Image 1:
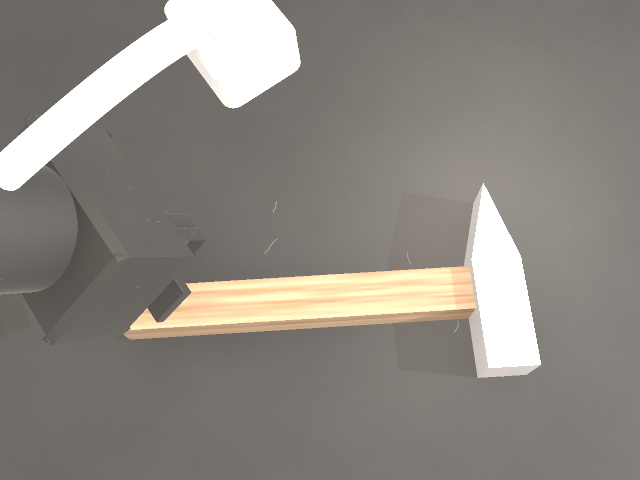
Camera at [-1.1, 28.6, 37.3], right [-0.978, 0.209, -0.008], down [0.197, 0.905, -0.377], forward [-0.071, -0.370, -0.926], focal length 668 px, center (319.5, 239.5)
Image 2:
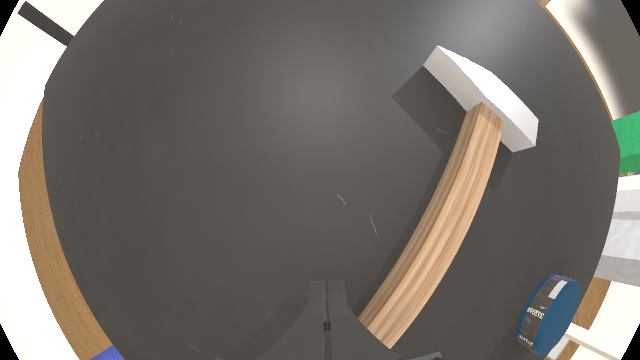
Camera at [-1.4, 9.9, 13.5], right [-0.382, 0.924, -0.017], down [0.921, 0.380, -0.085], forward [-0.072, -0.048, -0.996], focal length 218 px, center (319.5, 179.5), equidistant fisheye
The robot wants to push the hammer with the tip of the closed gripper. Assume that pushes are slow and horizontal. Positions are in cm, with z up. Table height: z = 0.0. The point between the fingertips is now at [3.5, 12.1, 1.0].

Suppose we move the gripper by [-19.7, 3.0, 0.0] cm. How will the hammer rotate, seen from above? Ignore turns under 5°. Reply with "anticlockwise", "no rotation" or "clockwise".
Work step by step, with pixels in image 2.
The push goes from [326, 286] to [451, 49].
In image 2, it goes mostly up.
The center of mass is at [490, 116].
The push's line passes left of the center of mass.
Pushing up, left of the center of mass, turns it clockwise.
Answer: clockwise

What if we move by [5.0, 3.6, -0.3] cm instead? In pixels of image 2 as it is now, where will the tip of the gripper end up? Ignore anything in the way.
[345, 356]

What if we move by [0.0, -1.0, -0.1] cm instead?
[310, 279]
